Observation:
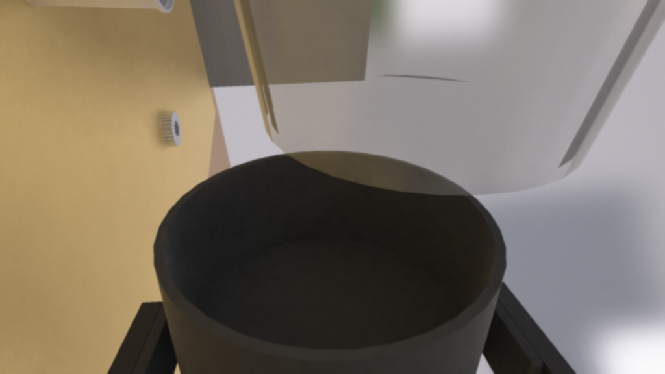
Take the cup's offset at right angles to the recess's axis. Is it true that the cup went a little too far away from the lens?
Yes
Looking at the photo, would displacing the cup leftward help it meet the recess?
Yes
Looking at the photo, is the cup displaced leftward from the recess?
No
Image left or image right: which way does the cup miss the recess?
Image right
